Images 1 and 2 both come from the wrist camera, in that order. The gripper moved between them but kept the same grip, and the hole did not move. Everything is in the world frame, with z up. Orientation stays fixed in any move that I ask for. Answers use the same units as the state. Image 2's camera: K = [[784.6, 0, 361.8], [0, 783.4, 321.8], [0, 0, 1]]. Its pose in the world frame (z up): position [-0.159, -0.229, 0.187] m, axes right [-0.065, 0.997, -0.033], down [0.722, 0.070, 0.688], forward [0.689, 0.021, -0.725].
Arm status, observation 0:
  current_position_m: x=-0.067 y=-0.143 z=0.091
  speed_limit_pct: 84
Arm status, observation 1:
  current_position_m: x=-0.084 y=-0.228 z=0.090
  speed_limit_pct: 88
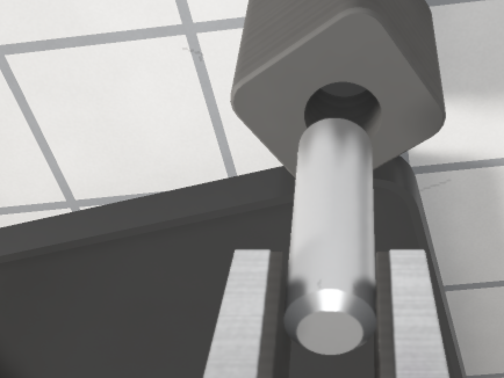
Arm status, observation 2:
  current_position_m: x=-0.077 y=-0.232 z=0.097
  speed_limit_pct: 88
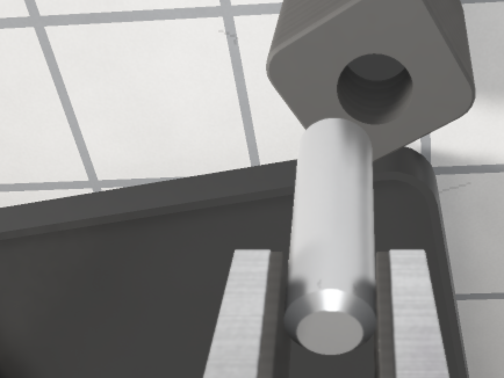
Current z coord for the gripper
0.097
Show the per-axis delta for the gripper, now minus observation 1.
x=0.007 y=-0.004 z=0.007
